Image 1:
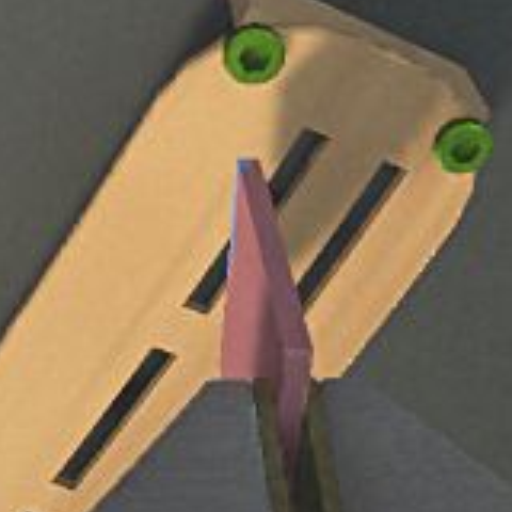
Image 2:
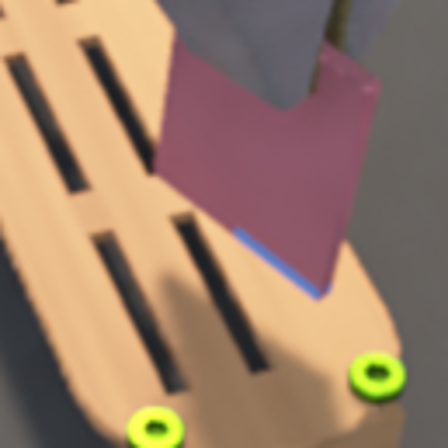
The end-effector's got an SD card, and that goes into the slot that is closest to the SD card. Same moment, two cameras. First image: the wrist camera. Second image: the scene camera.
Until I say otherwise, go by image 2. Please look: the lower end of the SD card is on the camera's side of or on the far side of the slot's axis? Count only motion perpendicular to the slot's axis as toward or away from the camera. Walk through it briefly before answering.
Image 2: leading end at (240, 233), slot at (220, 289)
Image 1: leading end at (238, 265), slot at (254, 226)
Let g be the gap along the axis, d the offset away from image 2's camera, and s the offset to the right in image 2
s ≈ 1.4 mm
In image 2 it looks 6.2 mm out along the axis: 0.68 g + 0.73 d = 6.2
In image 1 it looks -2.1 mm across the axis (right is positive): -0.9 d - 0.44 s = -2.1
Solving: g = 7.3 mm, d = 1.6 mm
Final answer: far side
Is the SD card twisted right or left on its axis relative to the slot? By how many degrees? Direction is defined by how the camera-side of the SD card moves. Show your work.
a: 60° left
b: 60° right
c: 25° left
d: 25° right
Across its leading end, its midline runs from (159, 171) to (324, 298)
Matched to the slot, that would run from (200, 153) to (282, 318)
So it's rolled about 25° right
Final answer: d
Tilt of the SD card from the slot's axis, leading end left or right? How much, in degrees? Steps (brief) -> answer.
Leading end at (240, 233)
20 mm back along its center line: (264, 104)
If it were straight, that would be at (255, 94)
The difference has a component of 9.7 px right
At about 10.1 px/mm, that's 9.7 / 10.1 = 1.0 mm
Its tail end leans asin(1.0 / 20) = 3° that way, so its leading end points left
Final answer: left, 3°
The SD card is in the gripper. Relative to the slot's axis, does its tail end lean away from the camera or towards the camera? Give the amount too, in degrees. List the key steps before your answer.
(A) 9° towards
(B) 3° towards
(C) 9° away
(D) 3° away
If it were straight, the SD card would be seen about 44° from end-on
It's seen about 41° from end-on
Its tail end leans 44 - 41 = 3° towards the camera, so its leading end points away from the camera
Final answer: B
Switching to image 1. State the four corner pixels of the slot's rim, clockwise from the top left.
(304, 126), (330, 138), (207, 316), (181, 306)
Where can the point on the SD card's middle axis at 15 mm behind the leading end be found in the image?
(256, 352)
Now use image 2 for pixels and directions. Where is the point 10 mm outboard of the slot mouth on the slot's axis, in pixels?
(227, 225)
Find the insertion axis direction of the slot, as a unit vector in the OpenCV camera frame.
[0.05, 0.64, 0.77]
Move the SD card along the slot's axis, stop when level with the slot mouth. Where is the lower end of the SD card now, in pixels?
(235, 280)
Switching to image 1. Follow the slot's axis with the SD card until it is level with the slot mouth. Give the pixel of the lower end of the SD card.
(232, 225)
